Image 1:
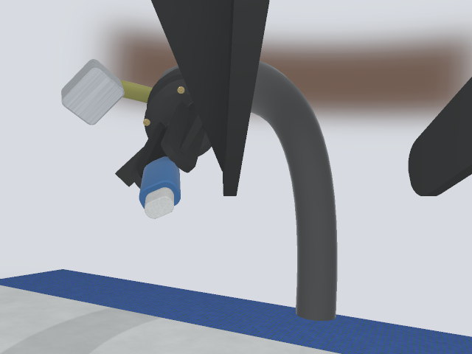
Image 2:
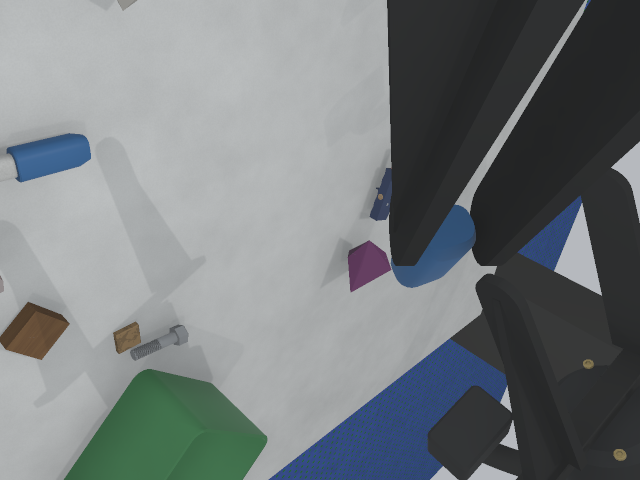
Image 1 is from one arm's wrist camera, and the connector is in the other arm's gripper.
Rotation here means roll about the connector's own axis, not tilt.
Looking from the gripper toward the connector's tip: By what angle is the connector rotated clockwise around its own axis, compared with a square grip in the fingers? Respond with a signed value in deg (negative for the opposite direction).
-20
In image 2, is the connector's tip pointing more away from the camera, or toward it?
away
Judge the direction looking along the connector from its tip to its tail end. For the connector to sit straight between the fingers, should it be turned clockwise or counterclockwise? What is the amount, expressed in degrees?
counterclockwise, 20°
